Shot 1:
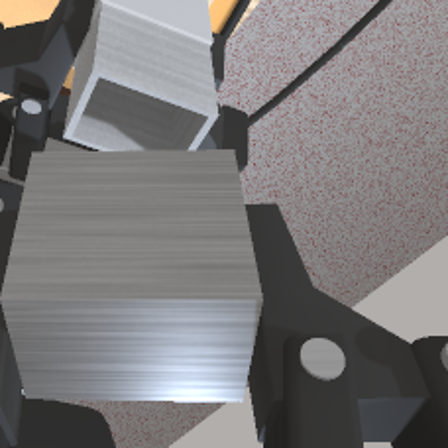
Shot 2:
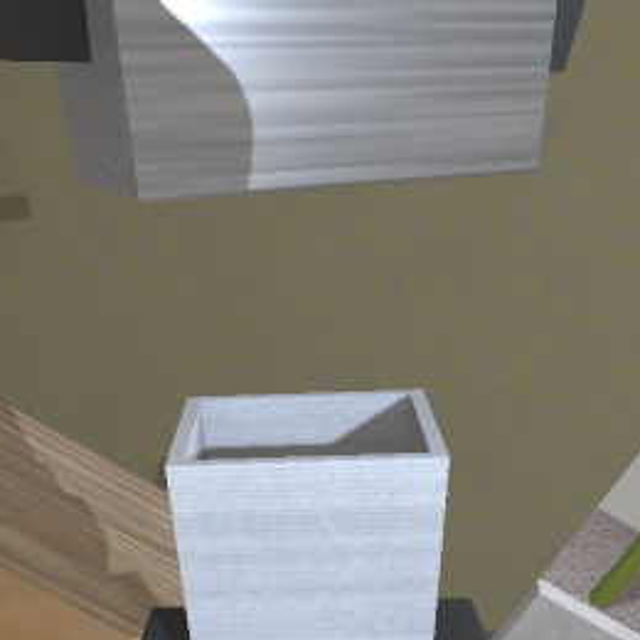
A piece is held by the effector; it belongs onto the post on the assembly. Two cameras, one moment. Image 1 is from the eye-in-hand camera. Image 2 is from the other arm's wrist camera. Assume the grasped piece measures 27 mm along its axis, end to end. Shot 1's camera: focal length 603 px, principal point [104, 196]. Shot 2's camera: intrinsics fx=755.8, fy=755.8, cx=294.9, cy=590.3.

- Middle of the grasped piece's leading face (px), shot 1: [133, 204]
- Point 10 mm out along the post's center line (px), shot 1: [137, 164]
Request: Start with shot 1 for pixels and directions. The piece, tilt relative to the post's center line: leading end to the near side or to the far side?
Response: Far side
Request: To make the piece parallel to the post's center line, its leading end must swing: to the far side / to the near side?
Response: Near side
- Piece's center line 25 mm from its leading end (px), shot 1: [131, 341]
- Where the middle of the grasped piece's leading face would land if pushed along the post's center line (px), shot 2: [299, 424]
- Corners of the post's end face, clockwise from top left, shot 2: [187, 397], [422, 389], [449, 456], [165, 466]
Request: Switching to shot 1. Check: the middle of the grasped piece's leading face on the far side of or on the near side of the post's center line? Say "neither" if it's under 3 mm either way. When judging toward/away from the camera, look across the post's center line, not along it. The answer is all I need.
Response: neither
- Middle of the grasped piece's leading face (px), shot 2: [291, 179]
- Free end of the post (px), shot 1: [138, 126]
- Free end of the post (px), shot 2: [305, 424]
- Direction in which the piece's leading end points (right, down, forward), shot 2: [0.04, 0.85, 0.53]
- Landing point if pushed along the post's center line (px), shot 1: [136, 126]
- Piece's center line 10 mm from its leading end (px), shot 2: [285, 14]
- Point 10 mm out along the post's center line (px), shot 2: [302, 309]
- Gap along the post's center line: 19.5 mm
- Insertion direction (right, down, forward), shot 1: [0.06, -0.70, 0.71]
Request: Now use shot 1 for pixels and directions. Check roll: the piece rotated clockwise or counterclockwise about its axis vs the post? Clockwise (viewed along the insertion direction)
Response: Counterclockwise
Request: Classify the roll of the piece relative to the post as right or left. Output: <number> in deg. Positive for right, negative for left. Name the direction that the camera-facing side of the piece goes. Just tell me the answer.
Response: -24
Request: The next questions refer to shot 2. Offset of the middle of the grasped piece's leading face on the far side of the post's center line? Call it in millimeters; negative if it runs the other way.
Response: 0.0
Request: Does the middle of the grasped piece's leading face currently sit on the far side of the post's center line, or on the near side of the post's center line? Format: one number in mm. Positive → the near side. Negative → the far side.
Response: 0.0
